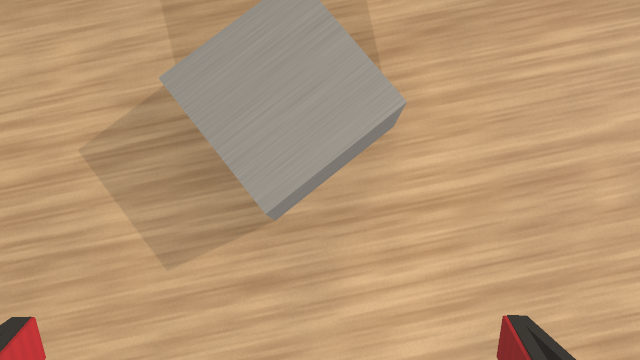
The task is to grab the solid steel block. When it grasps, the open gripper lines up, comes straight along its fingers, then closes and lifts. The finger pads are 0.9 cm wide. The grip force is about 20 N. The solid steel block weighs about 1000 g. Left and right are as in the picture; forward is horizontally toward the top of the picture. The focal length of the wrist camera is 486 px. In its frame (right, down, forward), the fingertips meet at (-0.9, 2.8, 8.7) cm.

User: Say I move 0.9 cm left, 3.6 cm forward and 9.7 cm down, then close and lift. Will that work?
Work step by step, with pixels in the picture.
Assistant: Open fingertips: (171, 199) and (382, 198)
Their height above the table: 1.0 cm
Way in: clear.
The fingers overlap it by 2.3 cm from their tips.
They meet a corner or a slope.
That's too steep for friction to hold.
Answer: No

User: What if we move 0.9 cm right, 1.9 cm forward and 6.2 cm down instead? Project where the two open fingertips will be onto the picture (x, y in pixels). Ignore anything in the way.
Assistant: (189, 238) and (453, 237)

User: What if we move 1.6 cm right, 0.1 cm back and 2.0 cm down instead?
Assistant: (166, 325) and (540, 324)

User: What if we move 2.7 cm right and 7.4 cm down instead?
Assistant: (253, 299) and (502, 298)

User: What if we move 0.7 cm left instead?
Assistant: (0, 337) and (457, 336)

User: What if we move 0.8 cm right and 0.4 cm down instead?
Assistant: (95, 334) and (536, 333)
